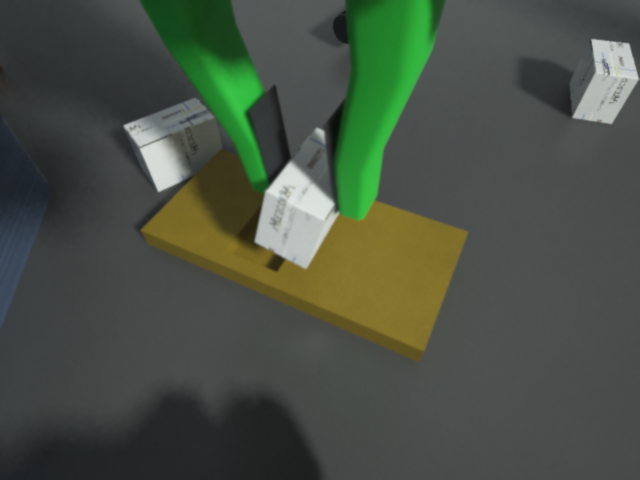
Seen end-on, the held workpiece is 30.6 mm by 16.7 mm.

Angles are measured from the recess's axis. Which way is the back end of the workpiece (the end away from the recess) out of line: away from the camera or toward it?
Toward it

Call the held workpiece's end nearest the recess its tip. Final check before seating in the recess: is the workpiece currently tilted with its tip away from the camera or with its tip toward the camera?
It is tilted with its tip 4.5° away from the camera.

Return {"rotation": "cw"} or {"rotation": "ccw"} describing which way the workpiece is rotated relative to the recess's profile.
{"rotation": "ccw"}

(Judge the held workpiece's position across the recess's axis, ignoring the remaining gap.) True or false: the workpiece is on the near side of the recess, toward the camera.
True

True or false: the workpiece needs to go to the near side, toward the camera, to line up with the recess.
False

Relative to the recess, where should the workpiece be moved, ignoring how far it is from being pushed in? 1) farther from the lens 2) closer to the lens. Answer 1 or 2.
1

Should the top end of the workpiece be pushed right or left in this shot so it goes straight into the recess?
Left.

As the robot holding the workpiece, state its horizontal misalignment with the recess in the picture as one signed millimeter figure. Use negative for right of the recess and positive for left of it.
-8.7 mm

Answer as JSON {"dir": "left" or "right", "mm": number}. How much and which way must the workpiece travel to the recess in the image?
{"dir": "left", "mm": 8.7}

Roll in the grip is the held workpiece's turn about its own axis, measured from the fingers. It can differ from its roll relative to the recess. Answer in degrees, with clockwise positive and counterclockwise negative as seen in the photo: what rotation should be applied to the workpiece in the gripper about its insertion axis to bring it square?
+3.6°

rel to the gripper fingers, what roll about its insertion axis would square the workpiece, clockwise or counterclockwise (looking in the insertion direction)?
clockwise

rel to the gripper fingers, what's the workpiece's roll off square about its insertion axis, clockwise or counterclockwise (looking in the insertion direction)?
counterclockwise
